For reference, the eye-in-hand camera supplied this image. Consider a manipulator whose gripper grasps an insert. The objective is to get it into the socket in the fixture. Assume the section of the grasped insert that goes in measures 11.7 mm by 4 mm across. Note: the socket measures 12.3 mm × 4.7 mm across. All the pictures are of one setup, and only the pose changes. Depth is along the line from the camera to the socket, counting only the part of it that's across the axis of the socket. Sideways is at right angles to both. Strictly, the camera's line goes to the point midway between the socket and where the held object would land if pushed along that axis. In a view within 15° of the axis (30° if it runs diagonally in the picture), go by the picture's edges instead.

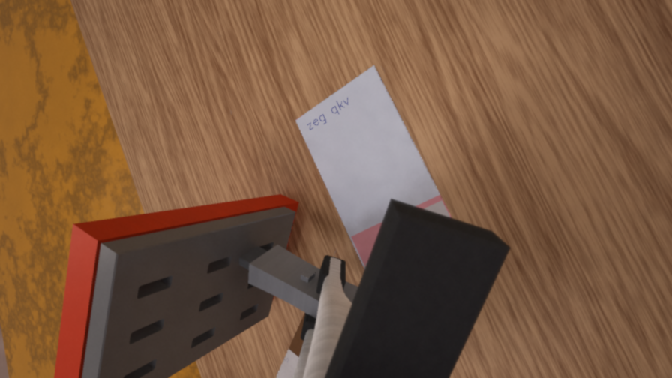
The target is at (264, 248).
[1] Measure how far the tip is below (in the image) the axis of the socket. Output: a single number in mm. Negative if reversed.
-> 5.6
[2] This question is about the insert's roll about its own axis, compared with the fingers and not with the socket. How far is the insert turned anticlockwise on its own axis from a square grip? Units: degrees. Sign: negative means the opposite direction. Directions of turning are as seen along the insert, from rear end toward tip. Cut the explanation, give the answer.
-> 15
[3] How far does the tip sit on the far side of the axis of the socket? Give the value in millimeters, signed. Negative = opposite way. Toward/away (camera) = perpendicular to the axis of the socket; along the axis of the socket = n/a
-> -10.0
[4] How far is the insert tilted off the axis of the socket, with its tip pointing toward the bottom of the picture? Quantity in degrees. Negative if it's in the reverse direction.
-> 0
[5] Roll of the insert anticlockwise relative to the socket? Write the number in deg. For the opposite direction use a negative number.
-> 15

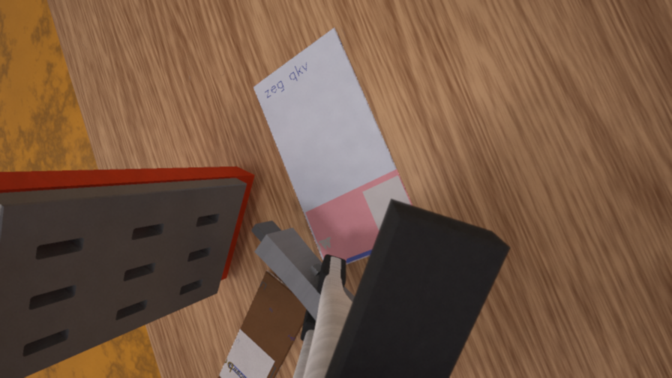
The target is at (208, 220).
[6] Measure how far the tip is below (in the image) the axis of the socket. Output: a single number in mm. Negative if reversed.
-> -9.2
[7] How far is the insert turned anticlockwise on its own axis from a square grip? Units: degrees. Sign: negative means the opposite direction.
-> 0
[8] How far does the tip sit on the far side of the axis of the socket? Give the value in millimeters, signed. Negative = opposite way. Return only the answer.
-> 4.9
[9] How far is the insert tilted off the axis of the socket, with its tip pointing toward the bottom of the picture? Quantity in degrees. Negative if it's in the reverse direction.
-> -17
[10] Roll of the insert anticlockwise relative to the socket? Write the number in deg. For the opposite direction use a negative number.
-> 0

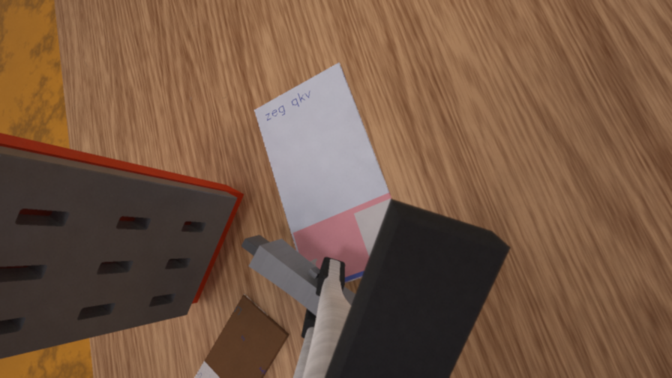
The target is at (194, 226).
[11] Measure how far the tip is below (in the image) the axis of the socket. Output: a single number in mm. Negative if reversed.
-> -7.1
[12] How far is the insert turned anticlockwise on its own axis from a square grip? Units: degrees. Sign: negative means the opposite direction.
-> -5
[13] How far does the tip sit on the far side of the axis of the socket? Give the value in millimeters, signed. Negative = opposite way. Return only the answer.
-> 9.0
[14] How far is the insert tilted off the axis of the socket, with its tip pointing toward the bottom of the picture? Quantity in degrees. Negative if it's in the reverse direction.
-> -6
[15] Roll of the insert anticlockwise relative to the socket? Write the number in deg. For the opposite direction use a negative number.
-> 7

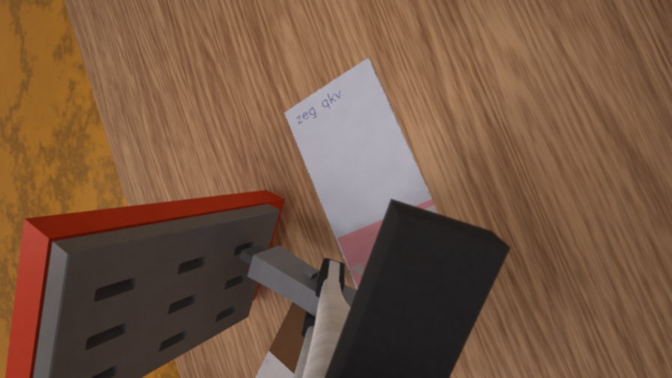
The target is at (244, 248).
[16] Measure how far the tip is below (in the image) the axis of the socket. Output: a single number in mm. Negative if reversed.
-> 0.0
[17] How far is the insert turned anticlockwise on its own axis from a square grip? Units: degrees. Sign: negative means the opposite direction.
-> 0
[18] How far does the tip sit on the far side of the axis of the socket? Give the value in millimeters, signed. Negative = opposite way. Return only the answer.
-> 0.0
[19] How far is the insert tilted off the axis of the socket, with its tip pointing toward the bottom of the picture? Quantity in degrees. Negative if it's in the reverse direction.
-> 0
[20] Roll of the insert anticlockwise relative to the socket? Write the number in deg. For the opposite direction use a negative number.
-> 0

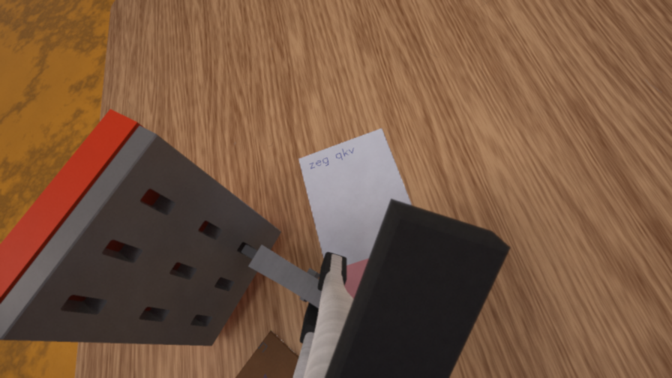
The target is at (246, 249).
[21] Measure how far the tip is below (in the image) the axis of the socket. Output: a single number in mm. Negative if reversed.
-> -0.1
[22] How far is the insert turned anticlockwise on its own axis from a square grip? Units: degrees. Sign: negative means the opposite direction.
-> -30
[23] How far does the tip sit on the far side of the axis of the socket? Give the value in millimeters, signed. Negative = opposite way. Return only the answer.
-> 0.0
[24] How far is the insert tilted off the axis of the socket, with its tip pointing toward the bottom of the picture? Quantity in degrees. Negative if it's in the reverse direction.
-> 0
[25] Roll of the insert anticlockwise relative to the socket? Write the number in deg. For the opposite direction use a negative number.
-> 0

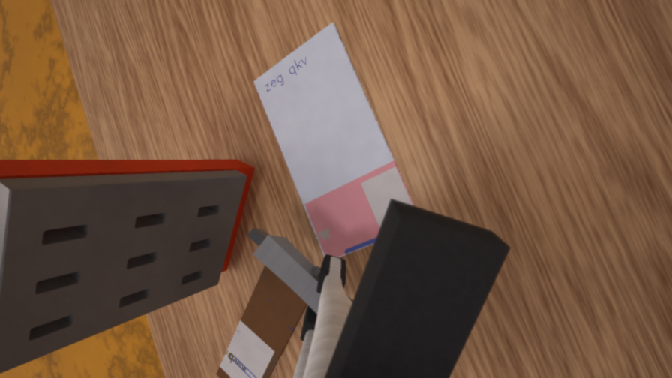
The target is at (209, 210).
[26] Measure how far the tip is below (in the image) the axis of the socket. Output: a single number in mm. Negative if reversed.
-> -1.9
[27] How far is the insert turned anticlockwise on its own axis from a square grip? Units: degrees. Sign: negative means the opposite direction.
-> -19
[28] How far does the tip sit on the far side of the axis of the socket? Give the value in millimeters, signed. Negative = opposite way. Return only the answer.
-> 3.8
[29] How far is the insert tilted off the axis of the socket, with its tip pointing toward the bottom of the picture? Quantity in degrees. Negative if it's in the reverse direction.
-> -12
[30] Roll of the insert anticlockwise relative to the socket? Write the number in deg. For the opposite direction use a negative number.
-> -19

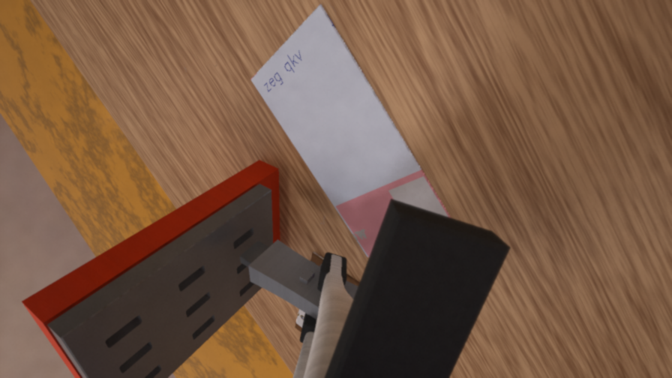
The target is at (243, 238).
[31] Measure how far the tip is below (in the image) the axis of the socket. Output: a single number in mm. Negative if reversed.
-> 3.6
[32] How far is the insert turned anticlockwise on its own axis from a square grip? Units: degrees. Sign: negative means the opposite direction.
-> 27
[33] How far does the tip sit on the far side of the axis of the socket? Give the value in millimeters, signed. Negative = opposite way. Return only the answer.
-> -2.2
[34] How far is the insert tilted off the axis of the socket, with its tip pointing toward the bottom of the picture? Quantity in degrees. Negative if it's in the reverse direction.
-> 0
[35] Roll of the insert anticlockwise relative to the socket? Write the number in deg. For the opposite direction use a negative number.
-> 1

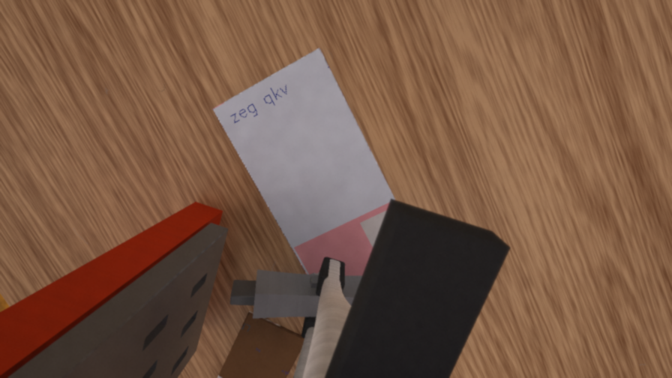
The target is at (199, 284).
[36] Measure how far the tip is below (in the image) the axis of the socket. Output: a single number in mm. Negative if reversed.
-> -1.3
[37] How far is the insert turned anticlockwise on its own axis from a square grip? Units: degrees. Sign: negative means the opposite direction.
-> -1
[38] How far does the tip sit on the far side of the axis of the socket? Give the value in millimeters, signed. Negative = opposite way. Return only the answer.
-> 3.7
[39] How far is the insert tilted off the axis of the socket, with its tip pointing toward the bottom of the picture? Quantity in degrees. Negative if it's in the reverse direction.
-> 16
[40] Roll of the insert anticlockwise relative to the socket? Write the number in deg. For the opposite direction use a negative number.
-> 0
